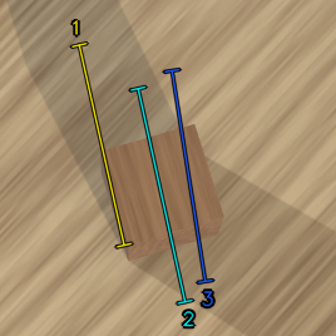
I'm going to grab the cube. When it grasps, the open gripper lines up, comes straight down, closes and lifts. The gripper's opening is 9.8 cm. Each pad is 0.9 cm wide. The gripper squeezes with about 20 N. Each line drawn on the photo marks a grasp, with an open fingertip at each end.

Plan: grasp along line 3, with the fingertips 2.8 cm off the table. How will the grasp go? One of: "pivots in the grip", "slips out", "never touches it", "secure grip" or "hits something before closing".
secure grip
